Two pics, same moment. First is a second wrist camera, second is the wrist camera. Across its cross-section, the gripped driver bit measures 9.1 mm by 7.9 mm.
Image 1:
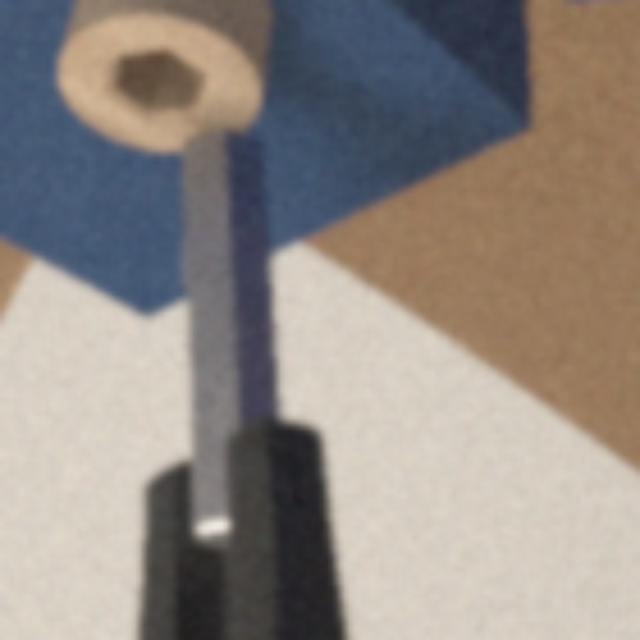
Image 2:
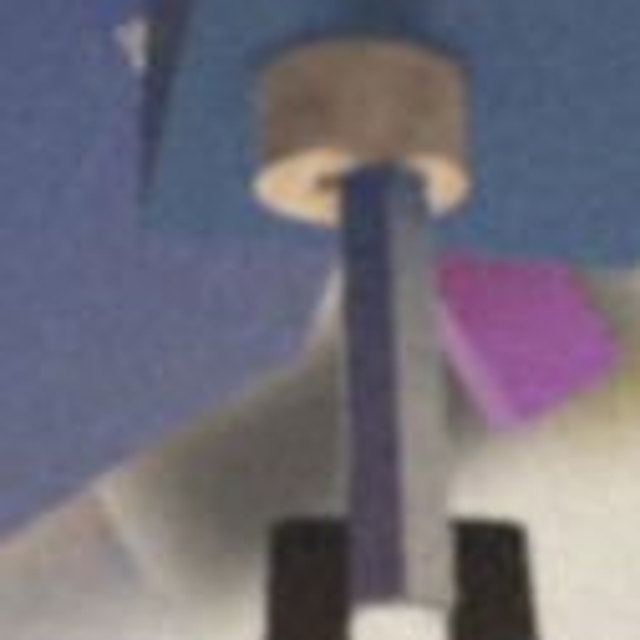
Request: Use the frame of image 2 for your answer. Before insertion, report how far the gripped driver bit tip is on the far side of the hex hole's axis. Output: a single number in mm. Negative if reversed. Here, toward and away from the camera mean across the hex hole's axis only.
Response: -8
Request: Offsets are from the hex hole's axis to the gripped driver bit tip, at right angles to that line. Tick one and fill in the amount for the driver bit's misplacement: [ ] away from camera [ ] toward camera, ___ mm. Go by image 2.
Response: Toward camera, 8 mm
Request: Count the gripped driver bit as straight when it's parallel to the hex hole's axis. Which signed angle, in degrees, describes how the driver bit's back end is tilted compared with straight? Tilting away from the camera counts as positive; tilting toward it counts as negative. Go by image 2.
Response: -11.8°
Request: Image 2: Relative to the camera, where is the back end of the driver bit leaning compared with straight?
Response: Toward the camera
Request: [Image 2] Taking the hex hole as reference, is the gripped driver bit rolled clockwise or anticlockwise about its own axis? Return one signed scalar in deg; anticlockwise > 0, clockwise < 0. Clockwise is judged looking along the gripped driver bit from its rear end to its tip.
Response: 8.9
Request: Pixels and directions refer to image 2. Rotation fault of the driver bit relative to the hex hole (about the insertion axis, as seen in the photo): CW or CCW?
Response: CCW
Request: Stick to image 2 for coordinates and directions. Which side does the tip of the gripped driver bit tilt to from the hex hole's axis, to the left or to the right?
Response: left
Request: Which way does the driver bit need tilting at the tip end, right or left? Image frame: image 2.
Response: Right
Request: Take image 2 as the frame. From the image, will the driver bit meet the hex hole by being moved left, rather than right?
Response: Yes
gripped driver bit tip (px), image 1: (221, 148)
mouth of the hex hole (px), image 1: (158, 87)
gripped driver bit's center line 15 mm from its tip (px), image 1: (228, 280)
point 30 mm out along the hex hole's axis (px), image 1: (104, 343)
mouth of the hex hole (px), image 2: (361, 188)
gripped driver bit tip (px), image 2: (380, 182)
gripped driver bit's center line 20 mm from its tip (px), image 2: (391, 383)
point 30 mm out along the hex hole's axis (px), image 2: (364, 497)
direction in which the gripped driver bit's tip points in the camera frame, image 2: [0.00, -0.97, 0.25]
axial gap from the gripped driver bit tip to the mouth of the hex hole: 3 mm
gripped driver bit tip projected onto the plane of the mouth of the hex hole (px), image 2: (380, 155)
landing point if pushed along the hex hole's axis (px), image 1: (224, 128)
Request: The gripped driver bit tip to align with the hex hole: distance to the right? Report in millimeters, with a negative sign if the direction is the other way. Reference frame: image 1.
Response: -7
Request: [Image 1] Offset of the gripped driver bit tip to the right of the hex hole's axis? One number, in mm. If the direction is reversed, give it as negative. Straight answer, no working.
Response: 7
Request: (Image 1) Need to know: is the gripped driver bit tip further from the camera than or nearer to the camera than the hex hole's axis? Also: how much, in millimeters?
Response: 4 mm further
